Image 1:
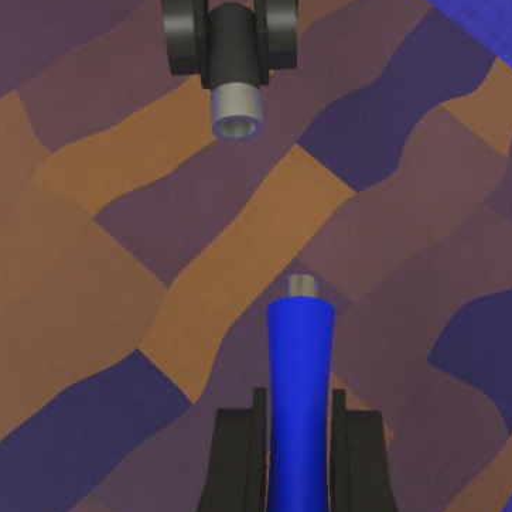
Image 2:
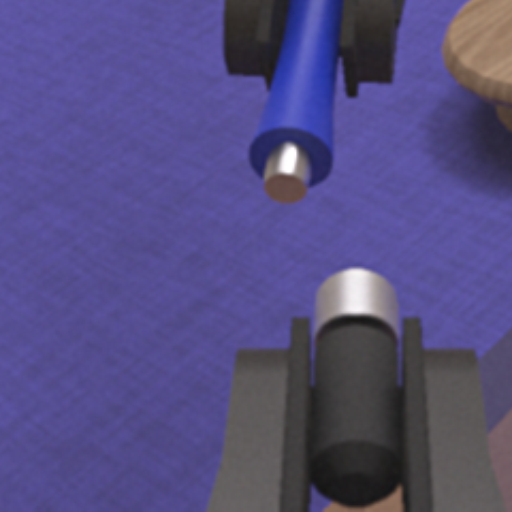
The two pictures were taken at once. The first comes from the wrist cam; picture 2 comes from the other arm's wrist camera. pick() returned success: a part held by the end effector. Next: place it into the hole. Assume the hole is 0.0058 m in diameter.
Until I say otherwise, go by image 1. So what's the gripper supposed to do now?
Swing the part's back end 5 degrees right and 7 degrees farther from the camera, pivoting on its leading end. Move the part 8.6 mm left and 5.2 mm closer to the camera. Then guide it straight in.
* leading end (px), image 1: [301, 282]
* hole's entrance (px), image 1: [237, 128]
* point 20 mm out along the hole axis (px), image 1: [243, 239]
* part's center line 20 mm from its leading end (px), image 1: [299, 403]
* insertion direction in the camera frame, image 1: [-0.08, -0.89, 0.46]
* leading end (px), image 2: [285, 188]
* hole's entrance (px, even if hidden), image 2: [356, 301]
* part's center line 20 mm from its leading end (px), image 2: [305, 82]
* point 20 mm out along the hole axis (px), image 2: [356, 183]
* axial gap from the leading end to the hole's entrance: 25.8 mm
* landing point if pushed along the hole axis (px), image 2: [274, 338]
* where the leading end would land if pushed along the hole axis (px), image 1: [289, 141]
